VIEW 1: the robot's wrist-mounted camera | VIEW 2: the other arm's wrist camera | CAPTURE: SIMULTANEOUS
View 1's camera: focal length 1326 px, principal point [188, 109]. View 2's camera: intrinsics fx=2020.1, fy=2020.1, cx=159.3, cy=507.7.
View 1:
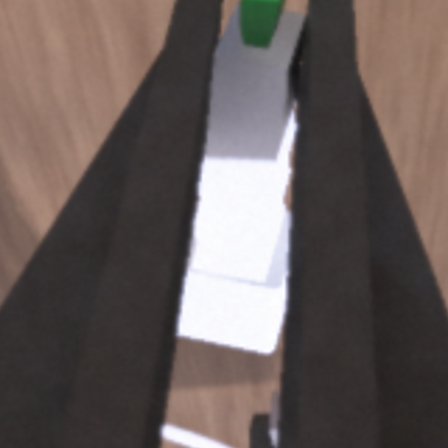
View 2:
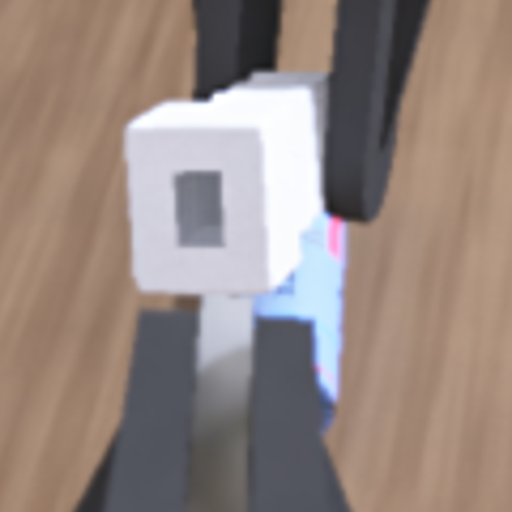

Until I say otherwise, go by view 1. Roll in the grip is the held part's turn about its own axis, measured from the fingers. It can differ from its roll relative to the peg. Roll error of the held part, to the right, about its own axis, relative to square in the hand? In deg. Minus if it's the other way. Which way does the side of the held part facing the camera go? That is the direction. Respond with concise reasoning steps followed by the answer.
Across its leading end, its midline runs from [182, 293] to [283, 314]
Square in the fingers, that would run from [181, 298] to [283, 309]
So it's rolled about 8° to the left
Final answer: -8
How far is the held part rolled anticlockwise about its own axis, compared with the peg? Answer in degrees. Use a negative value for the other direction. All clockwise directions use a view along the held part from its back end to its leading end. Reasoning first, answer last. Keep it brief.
Across its leading end, its midline runs from [182, 293] to [283, 314]
Matched to the peg, that would run from [181, 298] to [283, 309]
So it's rolled about 8° clockwise
Final answer: -8
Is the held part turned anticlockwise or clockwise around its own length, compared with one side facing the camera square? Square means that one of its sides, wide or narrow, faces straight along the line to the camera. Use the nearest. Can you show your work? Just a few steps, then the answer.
Across its leading end, its midline runs from [182, 293] to [283, 314]
Square to the camera, that would run from [181, 297] to [283, 309]
So it's rolled about 8° clockwise
Final answer: Clockwise
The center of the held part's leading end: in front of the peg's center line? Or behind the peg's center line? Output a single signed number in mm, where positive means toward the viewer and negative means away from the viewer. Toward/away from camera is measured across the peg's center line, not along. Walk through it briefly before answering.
View 1: leading end at [232, 303], peg at [284, 409]
View 2: leading end at [199, 209], peg at [225, 331]
Let g be the gap along the axis, d the offset away from view 1's camera, and s the offset to the right in view 1
s ≈ -3.0 mm
In view 1 it looks 14.9 mm out along the axis: 0.58 g + 0.81 d + 0.01 s = 14.9
In view 2 it looks 11.1 mm out along the axis: 0.46 g - 0.86 d - 0.23 s = 11.1
Solving: g = 24.4 mm, d = 1.0 mm
Final answer: -1.0
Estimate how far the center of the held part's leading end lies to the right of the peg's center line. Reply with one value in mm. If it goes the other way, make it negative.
-3.0
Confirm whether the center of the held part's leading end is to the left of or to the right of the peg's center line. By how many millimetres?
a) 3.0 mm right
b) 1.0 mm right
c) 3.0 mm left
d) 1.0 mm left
c
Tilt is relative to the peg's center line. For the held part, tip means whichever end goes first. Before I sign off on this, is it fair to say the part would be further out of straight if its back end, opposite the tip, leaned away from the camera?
Yes
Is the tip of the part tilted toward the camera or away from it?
toward
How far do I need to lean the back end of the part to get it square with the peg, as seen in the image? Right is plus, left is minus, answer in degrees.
-17°
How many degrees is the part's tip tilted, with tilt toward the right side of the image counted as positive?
-17°
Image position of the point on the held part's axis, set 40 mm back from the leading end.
[260, 41]
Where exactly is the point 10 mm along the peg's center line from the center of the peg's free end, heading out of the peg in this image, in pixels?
[273, 368]
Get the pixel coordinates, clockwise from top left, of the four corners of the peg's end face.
[271, 391], [299, 389], [298, 428], [269, 430]
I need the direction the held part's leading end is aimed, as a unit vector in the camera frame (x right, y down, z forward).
[-0.06, 0.84, 0.54]
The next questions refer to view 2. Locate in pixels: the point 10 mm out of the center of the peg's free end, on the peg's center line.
[228, 278]
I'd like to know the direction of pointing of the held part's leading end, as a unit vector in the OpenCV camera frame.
[-0.29, 0.34, -0.89]
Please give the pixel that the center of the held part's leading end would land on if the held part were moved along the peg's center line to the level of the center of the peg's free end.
[188, 329]
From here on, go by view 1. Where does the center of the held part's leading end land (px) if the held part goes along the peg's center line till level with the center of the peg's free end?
[263, 410]
